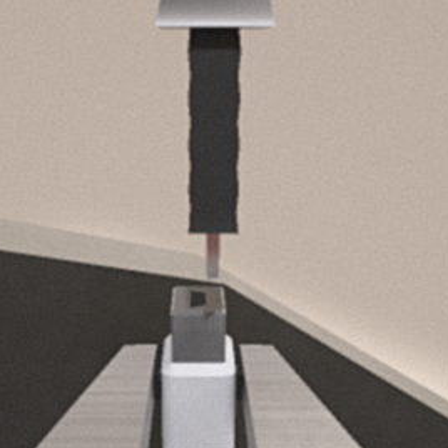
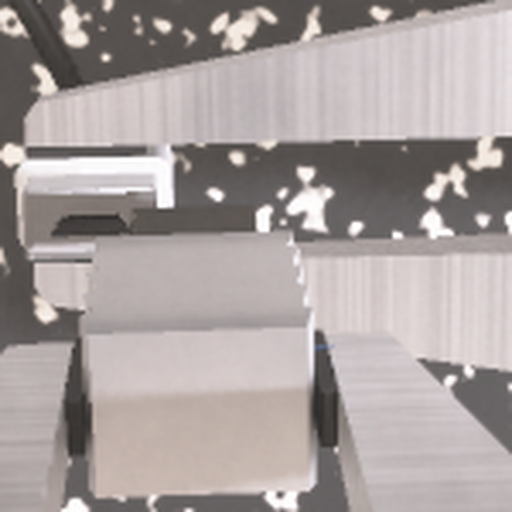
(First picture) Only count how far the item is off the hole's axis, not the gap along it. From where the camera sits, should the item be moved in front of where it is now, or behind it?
behind
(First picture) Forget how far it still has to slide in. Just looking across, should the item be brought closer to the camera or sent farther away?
farther away
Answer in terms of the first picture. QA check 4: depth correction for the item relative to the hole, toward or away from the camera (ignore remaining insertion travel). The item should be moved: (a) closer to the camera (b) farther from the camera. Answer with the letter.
b
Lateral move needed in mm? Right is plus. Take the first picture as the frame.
-2.1 mm
